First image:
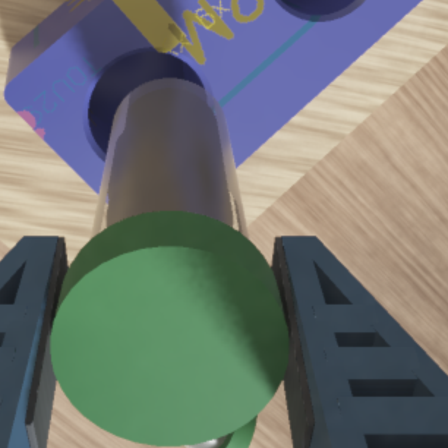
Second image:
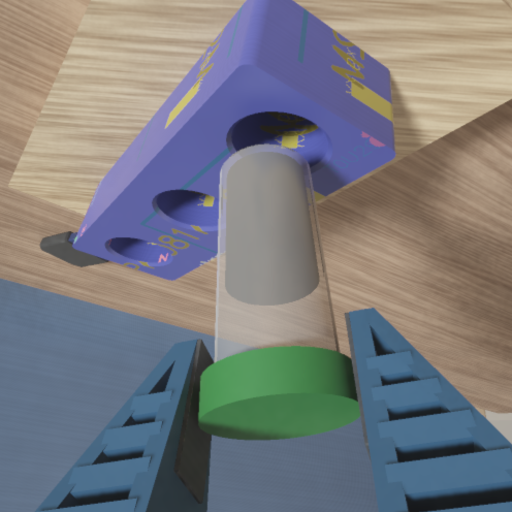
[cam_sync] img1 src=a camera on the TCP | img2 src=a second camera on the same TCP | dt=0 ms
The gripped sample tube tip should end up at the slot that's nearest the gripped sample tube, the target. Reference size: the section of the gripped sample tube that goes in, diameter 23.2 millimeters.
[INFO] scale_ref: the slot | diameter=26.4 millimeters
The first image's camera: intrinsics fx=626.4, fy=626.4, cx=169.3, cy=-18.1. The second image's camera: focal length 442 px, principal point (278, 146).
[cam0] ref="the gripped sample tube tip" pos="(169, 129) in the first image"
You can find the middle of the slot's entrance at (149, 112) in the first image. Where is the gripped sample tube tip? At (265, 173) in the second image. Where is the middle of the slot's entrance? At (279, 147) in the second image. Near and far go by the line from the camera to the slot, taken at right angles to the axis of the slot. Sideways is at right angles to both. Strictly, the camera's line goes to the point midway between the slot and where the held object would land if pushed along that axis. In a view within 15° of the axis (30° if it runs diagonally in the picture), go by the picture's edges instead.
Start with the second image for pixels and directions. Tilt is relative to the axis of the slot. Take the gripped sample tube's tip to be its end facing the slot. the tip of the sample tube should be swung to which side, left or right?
right
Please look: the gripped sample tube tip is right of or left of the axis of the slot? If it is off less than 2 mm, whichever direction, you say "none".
Left
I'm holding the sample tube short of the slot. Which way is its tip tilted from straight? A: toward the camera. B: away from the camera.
B
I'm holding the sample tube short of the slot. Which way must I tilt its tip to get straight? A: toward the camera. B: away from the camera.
A
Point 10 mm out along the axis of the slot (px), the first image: (158, 129)
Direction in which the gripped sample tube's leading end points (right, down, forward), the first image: [0.00, -0.23, 0.97]
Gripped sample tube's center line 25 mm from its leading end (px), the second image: (270, 259)
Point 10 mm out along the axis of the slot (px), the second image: (274, 178)
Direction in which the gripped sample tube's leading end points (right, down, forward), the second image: [-0.07, -0.70, 0.71]
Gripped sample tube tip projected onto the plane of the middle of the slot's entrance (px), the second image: (269, 146)
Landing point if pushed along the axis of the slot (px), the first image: (161, 114)
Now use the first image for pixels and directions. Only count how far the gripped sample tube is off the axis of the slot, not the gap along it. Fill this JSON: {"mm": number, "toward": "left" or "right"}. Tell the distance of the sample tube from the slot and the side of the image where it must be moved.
{"mm": 2.0, "toward": "left"}
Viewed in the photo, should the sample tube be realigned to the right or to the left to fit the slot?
Left
